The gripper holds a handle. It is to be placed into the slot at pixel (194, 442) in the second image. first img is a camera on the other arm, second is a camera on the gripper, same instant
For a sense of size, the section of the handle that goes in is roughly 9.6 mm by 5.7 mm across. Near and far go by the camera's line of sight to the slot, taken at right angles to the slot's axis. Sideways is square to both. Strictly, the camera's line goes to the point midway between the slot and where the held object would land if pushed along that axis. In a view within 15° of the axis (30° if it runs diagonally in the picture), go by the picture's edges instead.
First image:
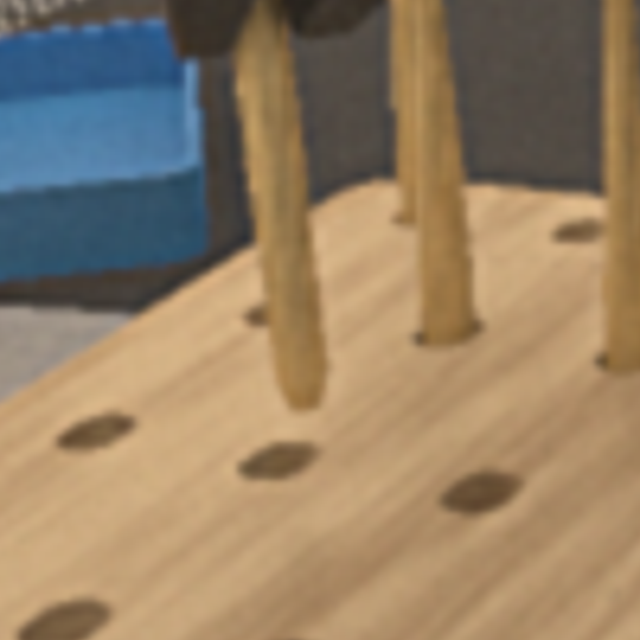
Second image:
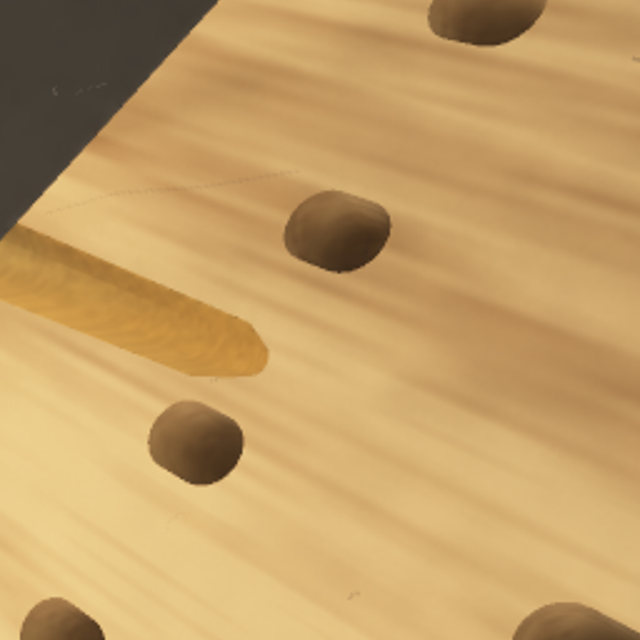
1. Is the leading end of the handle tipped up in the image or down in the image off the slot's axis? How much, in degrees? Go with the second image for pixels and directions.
9.3° up
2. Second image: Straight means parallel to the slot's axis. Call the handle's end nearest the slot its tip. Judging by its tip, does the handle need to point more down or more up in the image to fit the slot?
down
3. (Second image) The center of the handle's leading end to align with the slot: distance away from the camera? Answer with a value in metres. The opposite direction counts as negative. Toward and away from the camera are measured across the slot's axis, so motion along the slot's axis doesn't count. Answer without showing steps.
0.007
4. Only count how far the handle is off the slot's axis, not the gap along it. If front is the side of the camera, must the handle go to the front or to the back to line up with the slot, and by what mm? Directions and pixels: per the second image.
To the back, 7 mm.
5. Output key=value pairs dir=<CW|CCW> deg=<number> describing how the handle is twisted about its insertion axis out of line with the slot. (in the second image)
dir=CCW deg=21.9
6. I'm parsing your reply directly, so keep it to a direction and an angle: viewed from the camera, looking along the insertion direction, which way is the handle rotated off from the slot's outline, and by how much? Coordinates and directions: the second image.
counterclockwise 21.9°
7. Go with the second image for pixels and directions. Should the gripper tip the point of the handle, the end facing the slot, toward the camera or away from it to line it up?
Away from it
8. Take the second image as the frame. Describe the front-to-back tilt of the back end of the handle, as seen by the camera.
Leaning away from the camera
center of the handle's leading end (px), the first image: [306, 407]
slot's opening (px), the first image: [280, 460]
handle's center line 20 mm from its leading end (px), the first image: [284, 234]
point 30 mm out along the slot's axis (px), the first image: [258, 222]
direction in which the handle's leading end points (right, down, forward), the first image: [0.14, 0.95, 0.27]
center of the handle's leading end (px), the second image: [245, 360]
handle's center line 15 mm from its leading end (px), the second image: [135, 314]
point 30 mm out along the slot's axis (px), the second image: [32, 340]
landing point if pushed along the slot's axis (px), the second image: [301, 399]
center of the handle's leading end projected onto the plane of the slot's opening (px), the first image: [313, 497]
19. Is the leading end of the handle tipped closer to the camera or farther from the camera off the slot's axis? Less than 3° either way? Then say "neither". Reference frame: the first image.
closer
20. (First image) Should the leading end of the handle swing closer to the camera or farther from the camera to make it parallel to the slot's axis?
farther
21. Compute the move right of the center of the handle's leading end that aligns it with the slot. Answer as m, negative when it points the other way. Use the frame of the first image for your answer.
-0.004
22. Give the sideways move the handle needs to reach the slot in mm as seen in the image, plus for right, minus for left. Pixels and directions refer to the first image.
-4 mm
